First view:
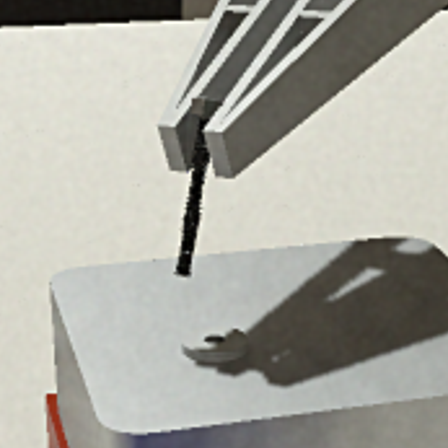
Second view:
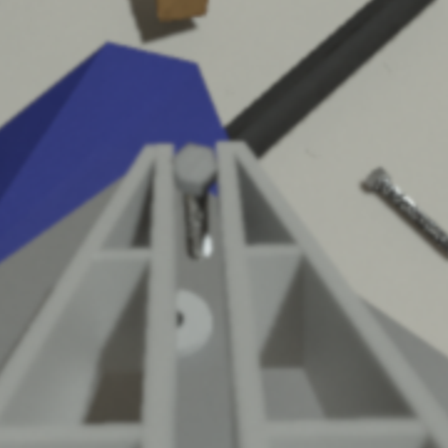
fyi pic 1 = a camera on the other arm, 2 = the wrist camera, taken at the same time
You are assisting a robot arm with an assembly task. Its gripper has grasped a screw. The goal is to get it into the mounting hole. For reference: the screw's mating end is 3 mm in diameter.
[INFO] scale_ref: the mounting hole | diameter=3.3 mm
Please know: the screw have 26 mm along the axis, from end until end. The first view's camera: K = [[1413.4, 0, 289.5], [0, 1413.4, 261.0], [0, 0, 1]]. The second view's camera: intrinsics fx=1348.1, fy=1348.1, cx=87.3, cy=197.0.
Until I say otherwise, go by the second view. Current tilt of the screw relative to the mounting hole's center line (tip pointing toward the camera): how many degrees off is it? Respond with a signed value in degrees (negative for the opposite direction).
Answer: -21
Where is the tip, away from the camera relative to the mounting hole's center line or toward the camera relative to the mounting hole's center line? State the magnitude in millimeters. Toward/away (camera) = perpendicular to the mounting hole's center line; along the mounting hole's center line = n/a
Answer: Away, 2 mm
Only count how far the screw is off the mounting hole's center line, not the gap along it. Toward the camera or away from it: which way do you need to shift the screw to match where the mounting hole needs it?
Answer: Toward
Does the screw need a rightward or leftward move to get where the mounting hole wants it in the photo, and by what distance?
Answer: Leftward, 4 mm
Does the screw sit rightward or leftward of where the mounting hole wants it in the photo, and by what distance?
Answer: Rightward, 4 mm
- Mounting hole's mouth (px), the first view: (214, 339)
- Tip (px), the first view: (182, 276)
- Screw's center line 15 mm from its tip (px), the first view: (198, 176)
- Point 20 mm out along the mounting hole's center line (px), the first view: (211, 212)
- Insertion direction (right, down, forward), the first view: [0.00, 0.94, 0.34]
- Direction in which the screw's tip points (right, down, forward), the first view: [-0.16, 0.99, 0.01]
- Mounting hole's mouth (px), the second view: (171, 319)
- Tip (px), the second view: (197, 250)
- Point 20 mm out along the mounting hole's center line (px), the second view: (163, 212)
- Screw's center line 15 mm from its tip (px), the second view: (196, 204)
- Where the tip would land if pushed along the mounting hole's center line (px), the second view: (200, 303)
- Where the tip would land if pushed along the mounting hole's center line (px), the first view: (184, 340)
